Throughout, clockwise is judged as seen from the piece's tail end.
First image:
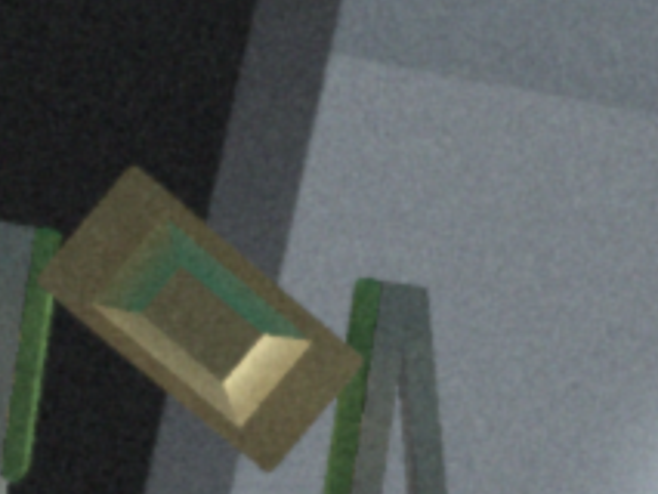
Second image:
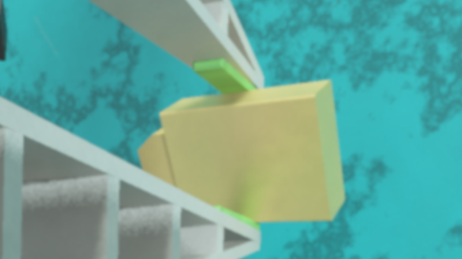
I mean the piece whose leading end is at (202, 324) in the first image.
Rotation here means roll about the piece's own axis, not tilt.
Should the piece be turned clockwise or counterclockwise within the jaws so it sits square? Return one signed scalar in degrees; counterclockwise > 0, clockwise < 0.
-32

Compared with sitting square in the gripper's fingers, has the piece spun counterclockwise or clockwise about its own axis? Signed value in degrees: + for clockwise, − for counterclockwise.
-32
